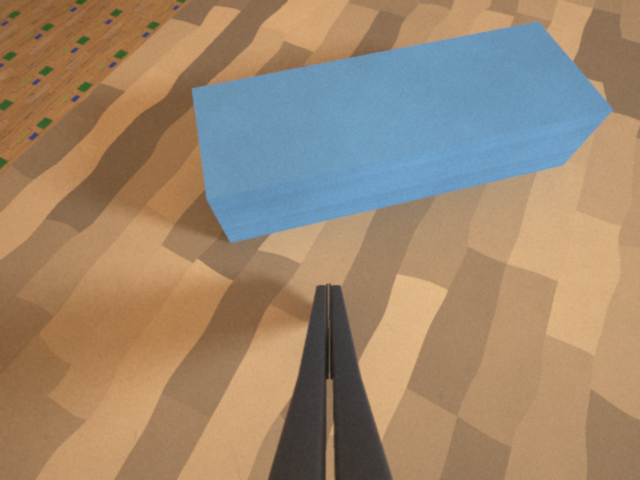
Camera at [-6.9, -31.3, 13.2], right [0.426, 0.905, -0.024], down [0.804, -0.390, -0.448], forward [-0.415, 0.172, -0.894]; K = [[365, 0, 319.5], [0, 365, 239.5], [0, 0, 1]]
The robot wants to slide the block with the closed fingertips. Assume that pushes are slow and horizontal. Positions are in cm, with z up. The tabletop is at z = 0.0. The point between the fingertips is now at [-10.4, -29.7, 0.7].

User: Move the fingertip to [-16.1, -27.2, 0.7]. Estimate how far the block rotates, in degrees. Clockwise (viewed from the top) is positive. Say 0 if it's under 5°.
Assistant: 18
